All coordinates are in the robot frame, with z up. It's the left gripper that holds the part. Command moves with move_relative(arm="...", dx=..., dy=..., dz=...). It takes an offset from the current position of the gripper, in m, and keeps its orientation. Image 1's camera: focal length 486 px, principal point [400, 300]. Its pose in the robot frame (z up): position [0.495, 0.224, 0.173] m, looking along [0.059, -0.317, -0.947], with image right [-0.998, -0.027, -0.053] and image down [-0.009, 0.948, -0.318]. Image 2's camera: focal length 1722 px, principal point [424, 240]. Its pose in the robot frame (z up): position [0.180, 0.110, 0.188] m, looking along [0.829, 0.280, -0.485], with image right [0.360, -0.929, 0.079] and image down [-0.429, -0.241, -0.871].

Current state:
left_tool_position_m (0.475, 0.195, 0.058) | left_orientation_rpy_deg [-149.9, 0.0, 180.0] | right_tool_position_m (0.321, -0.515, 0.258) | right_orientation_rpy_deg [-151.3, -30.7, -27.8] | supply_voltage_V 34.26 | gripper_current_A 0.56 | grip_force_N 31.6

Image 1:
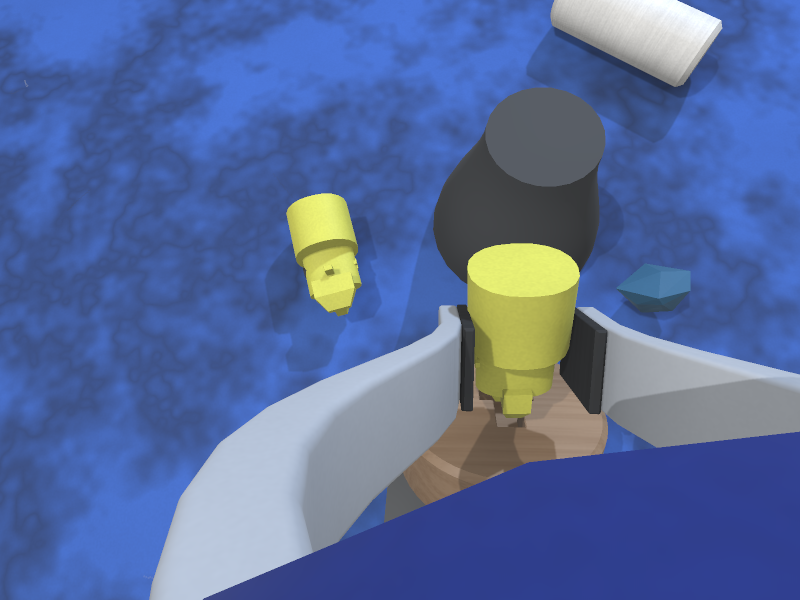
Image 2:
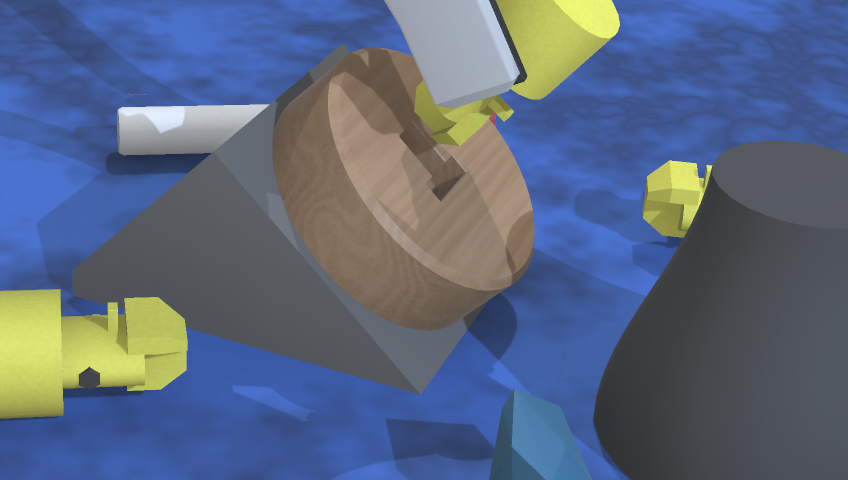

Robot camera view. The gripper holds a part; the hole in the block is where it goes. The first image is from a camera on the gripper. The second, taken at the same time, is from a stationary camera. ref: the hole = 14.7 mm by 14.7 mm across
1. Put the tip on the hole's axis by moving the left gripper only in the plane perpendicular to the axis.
move_relative(arm="left", dx=0.000, dy=-0.004, dz=-0.004)
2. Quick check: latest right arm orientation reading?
[-151.3, -30.7, -27.8]
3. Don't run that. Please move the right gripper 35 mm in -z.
move_relative(arm="right", dx=0.000, dy=0.000, dz=-0.035)
